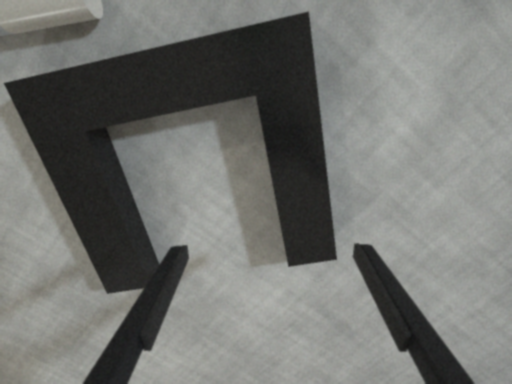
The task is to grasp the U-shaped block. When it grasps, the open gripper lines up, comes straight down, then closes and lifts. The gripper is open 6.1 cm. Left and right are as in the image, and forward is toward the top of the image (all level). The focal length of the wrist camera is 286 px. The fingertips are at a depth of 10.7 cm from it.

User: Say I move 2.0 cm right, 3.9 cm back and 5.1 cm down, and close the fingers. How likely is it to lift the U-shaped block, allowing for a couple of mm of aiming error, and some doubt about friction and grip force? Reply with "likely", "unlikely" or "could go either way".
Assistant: unlikely
